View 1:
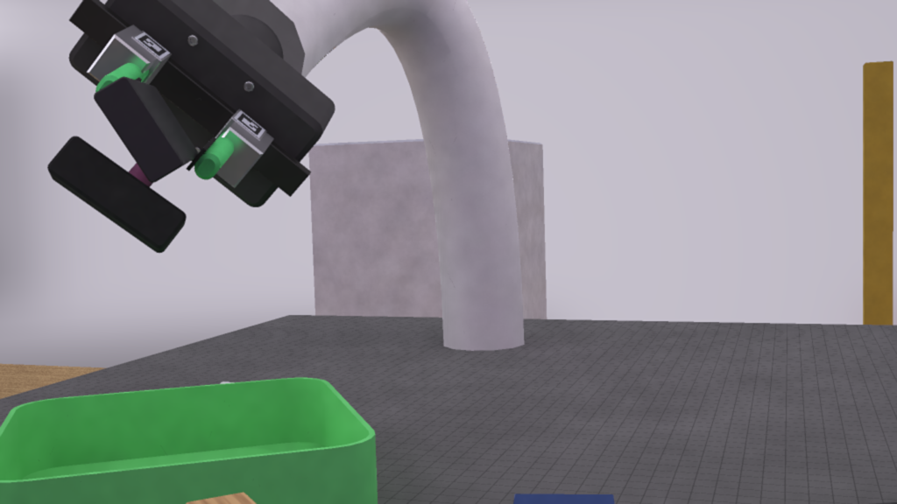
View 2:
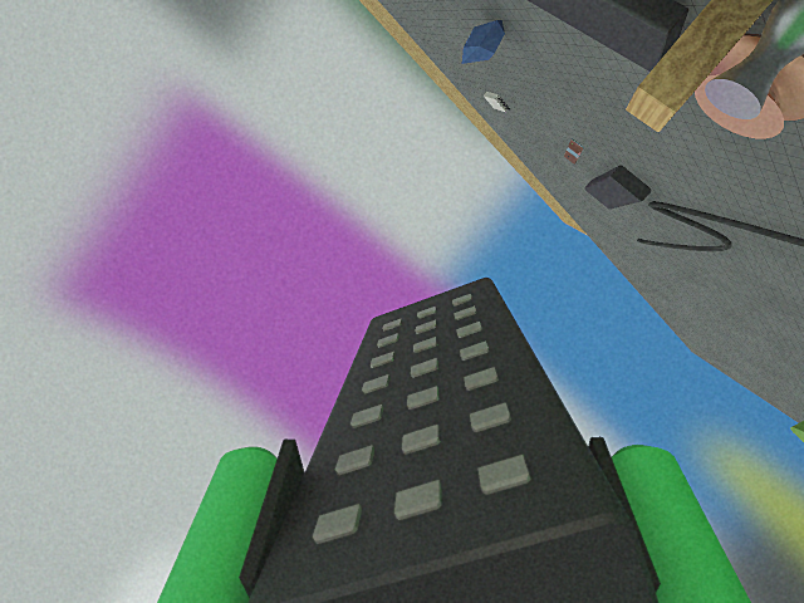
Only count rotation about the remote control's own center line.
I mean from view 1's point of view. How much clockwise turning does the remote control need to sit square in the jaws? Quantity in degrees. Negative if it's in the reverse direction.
-19.0

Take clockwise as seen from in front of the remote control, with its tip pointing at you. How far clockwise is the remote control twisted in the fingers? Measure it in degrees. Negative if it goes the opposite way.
19.0

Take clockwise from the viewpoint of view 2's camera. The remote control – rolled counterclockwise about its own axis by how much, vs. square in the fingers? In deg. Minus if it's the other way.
19.0
